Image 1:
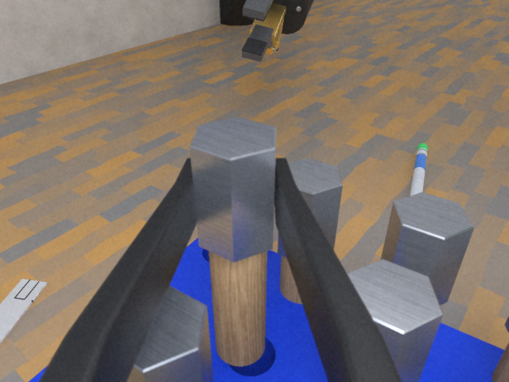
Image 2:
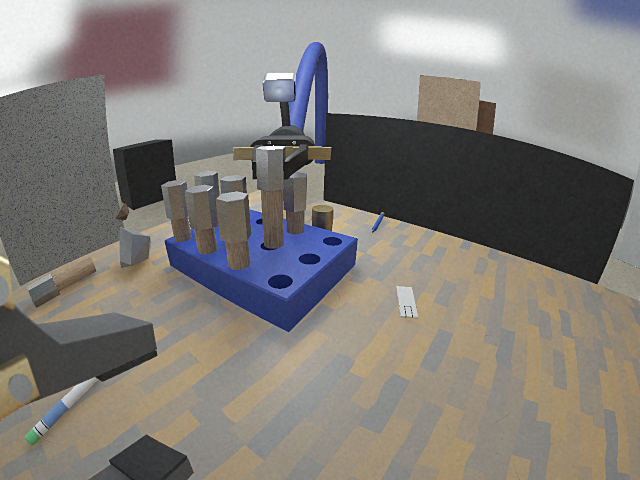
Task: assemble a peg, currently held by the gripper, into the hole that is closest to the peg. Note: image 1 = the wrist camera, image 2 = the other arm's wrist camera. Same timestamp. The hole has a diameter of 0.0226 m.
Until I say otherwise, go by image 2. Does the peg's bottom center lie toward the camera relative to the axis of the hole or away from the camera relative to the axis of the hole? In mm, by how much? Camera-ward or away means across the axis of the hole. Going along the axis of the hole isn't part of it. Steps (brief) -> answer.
Image 2: bottom at (274, 243), hole at (270, 245)
Image 1: bottom at (240, 344), hole at (250, 353)
Let g be the gap along the axis, d the offset away from image 2's camera, and s the offset to the right in image 2
s ≈ 4.2 mm
In image 2 it looks 1.5 mm out along the axis: 0.89 g + 0.46 d = 1.5
In image 1 it looks 4.0 mm out along the axis: 0.58 g - 0.81 d - 0.11 s = 4.0
Solving: g = 3.3 mm, d = -3.1 mm
Answer: 3.1 mm toward
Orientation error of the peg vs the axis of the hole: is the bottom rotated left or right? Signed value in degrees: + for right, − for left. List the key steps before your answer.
Bottom at (274, 243)
50 mm back along its center line: (272, 200)
If it were straight, that would be at (272, 200)
The difference has a component of 0.1 px right
At about 0.96 px/mm, that's 0.1 / 0.96 = 0.1 mm
Its top leans asin(0.1 / 50) = 0° that way
Answer: 0
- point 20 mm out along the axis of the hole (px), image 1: (250, 324)
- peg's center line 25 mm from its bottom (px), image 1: (239, 306)
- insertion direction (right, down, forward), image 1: [0.00, 0.83, 0.56]
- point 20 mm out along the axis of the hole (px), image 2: (269, 229)
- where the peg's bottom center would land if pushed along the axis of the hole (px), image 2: (274, 246)
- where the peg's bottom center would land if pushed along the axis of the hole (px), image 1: (240, 349)
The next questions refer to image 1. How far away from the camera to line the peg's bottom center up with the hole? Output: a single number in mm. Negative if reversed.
-2.6
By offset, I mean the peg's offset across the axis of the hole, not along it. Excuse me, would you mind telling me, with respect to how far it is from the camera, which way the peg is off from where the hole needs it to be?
Too far from the camera
